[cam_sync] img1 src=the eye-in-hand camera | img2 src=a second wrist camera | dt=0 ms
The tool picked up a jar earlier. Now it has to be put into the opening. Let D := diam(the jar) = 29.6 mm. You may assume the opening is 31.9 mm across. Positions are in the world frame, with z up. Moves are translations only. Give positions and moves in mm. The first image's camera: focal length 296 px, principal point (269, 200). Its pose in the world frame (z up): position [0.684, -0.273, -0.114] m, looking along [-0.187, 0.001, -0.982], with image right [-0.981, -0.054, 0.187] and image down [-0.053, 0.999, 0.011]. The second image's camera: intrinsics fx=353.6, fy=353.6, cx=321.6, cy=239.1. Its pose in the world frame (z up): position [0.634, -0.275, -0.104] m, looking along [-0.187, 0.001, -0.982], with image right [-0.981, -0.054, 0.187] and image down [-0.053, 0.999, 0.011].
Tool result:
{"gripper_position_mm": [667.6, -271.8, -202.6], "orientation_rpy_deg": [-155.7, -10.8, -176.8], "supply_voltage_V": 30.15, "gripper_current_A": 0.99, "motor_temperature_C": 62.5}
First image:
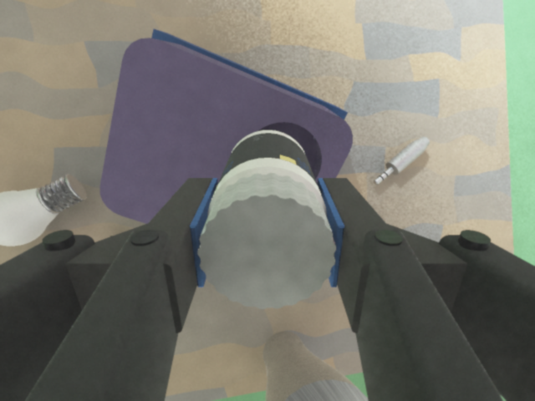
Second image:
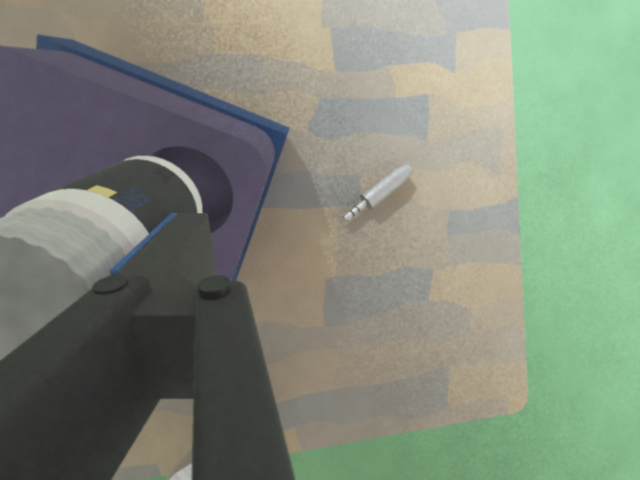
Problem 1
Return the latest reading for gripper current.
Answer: 0.99 A
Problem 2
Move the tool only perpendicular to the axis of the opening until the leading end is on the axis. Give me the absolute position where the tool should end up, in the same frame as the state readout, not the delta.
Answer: [661.6, -271.8, -201.8]
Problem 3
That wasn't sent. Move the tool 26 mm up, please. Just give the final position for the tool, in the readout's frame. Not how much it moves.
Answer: [667.6, -271.8, -176.6]
